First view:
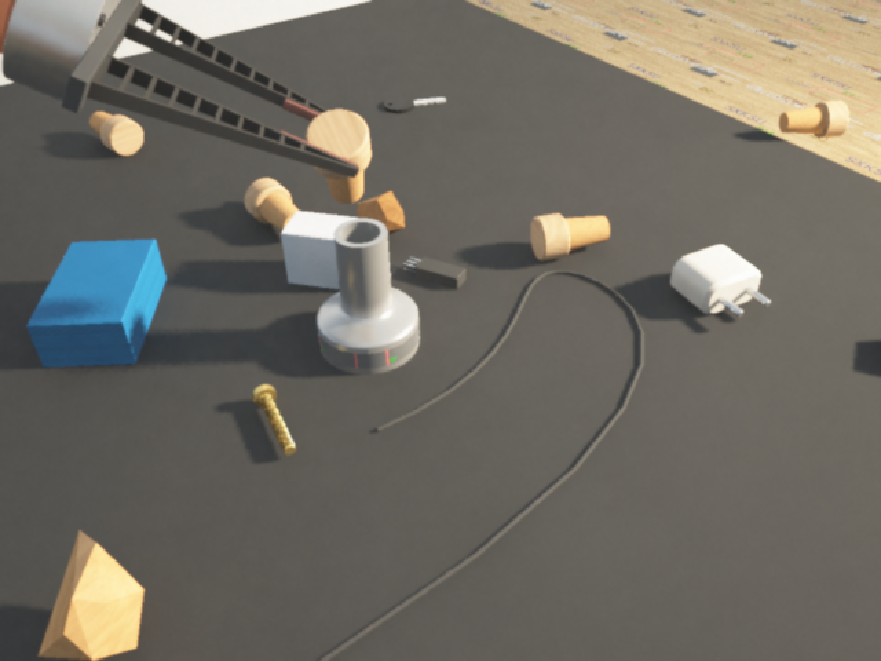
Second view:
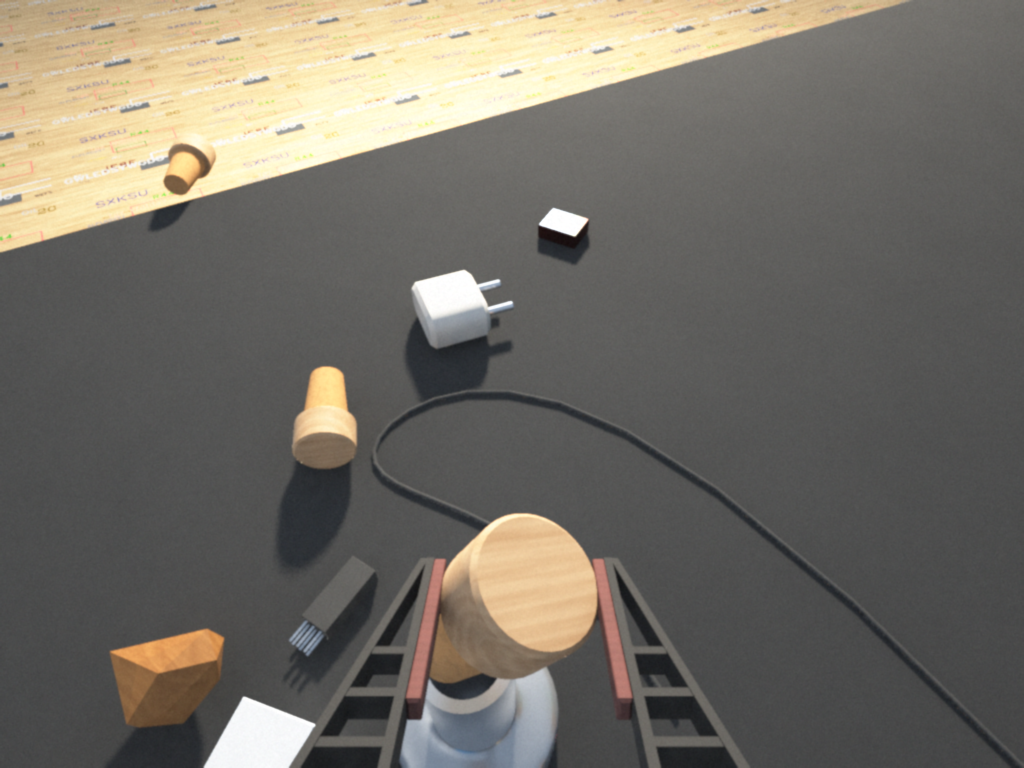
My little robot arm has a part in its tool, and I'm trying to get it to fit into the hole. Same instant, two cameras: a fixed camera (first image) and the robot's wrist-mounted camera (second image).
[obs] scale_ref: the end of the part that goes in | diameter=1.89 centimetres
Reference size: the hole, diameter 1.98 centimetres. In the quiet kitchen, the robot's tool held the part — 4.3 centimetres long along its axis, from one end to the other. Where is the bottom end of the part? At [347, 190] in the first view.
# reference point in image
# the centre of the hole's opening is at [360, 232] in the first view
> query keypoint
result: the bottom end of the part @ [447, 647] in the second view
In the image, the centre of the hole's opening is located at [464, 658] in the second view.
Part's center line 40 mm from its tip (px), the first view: [337, 138]
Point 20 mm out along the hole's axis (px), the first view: [357, 196]
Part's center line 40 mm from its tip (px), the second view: [530, 586]
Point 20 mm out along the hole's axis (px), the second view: [458, 630]
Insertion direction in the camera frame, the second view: [0.00, 0.65, 0.76]
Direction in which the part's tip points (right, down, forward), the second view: [-0.46, 0.56, 0.69]
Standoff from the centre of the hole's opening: 22.2 mm
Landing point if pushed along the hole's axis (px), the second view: [454, 676]
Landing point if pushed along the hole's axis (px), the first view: [351, 230]
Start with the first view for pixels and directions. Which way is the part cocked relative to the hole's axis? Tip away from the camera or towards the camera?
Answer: Away
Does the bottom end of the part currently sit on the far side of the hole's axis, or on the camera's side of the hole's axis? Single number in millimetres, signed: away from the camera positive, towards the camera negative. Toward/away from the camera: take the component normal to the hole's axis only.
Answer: +2.4
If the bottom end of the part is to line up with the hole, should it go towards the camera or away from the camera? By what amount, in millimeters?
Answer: Towards, 2.4 mm
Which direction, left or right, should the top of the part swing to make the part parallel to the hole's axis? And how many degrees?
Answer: Right, 2°
